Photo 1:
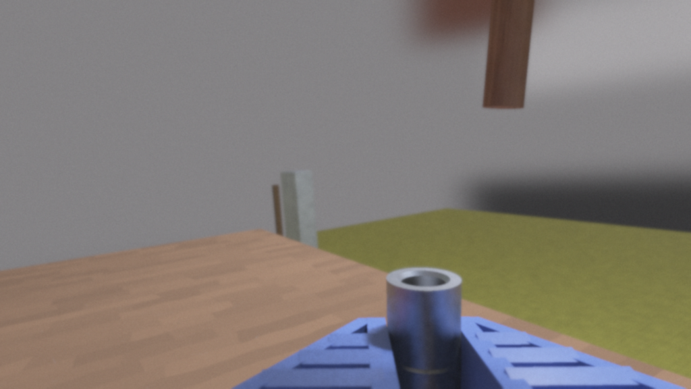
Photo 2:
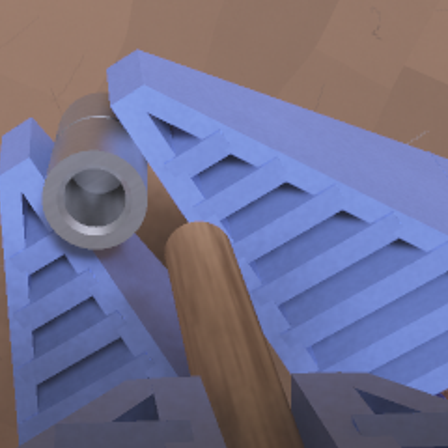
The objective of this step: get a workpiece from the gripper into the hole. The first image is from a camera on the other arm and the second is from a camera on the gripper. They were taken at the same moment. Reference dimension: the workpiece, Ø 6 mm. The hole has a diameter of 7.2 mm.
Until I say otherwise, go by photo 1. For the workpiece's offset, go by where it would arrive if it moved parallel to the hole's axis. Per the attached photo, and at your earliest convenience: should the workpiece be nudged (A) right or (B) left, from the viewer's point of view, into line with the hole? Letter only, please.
B
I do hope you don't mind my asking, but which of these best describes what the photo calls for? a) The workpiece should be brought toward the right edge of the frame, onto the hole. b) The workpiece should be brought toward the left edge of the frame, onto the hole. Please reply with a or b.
b
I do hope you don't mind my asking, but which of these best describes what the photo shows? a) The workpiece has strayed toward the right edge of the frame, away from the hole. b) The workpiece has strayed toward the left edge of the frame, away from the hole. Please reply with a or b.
a
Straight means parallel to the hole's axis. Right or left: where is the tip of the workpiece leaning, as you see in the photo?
left
